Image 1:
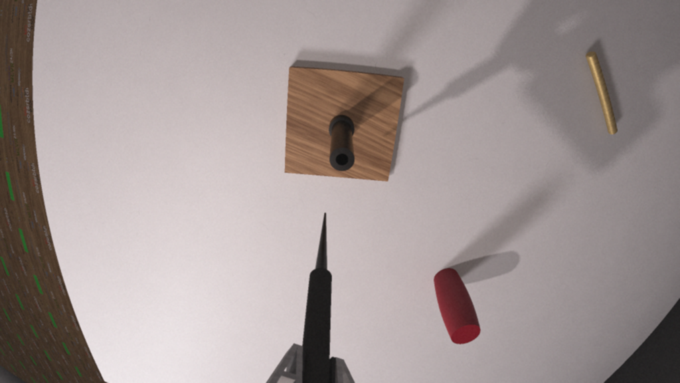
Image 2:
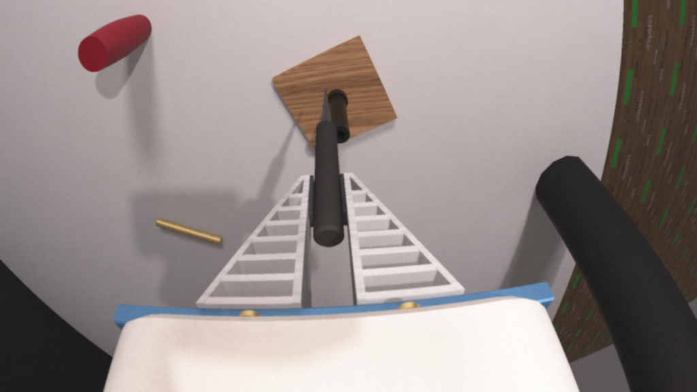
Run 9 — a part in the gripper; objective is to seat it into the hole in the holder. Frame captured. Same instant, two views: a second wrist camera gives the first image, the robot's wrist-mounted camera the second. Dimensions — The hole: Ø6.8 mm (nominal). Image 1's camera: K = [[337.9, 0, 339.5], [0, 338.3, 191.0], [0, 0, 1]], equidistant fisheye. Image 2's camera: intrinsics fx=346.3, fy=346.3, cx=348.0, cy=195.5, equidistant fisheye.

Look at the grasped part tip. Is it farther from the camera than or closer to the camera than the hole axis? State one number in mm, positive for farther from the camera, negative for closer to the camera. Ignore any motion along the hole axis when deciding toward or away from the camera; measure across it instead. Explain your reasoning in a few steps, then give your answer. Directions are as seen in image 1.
Image 1: leading end at x=325, y=213, hole at x=342, y=159
Image 2: leading end at x=325, y=88, hole at x=340, y=135
Let g be the gap along the axis, d the offset away from image 1's camera, and s the offset to the right in image 1
s ≈ -8.1 mm
In image 1 it looks 30.7 mm out along the axis: 0.37 g + 0.93 d + 0.06 s = 30.7
In image 2 it looks -29.6 mm out along the axis: 0.48 g - 0.8 d + 0.36 s = -29.6
Solving: g = 0.2 mm, d = 33.5 mm
Final answer: 33.5

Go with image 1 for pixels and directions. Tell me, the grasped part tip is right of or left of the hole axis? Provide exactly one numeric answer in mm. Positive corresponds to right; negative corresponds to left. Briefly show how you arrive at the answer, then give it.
Leading end at x=325, y=213, hole at x=342, y=159
Gap along the axis ≈ 0.2 mm
Pushed straight in, it lands at x=325, y=213
Its miss has a component of 14.7 px left
Scale that way ≈ 1.81 px/mm
Offset = 14.7 / 1.81 = 8.1 mm
Final answer: -8.1

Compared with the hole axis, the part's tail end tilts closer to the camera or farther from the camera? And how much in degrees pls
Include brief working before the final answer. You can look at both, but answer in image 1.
Leading end at x=325, y=213
50 mm back along its center line: x=321, y=270
If it were straight, that would be at x=321, y=270
The difference has a component of 0.0 px closer to the camera
At about 1.67 px/mm, that's 0.0 / 1.67 = 0.0 mm
Its tail end leans asin(0.0 / 50) = 0° that way
Final answer: 0°
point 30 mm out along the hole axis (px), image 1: x=342, y=184
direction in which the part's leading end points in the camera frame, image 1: [0.00, -0.46, 0.89]
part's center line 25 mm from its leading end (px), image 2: x=325, y=104
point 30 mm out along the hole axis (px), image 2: x=342, y=159
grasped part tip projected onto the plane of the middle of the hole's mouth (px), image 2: x=325, y=88
